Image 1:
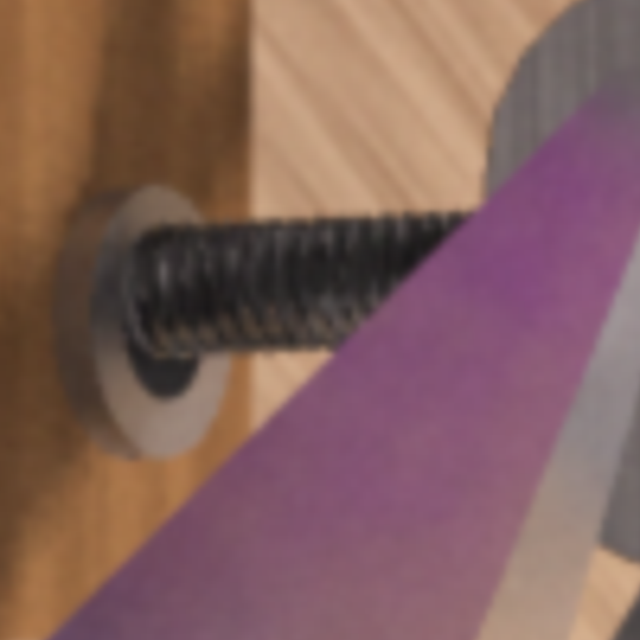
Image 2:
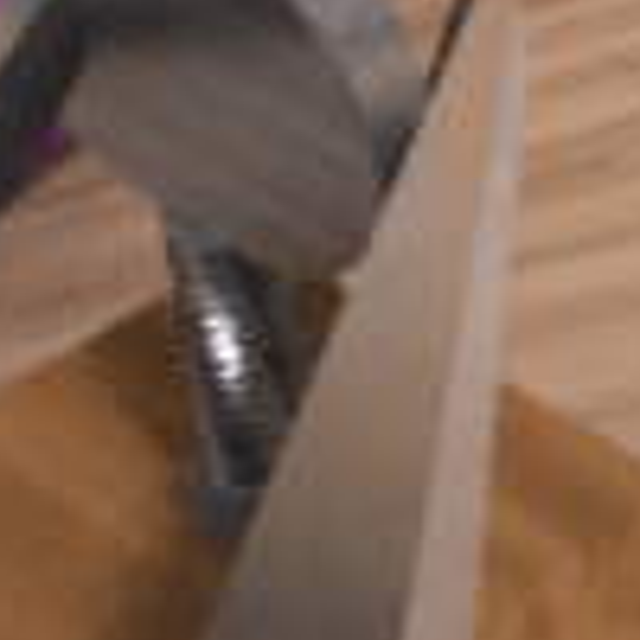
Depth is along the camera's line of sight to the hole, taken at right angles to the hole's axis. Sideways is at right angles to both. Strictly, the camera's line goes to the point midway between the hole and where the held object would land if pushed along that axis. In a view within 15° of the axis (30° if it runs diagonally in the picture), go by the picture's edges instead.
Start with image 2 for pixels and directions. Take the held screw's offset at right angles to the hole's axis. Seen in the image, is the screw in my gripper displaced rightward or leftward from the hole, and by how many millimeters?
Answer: Leftward, 2.1 mm

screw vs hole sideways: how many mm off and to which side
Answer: 2.1 mm, left
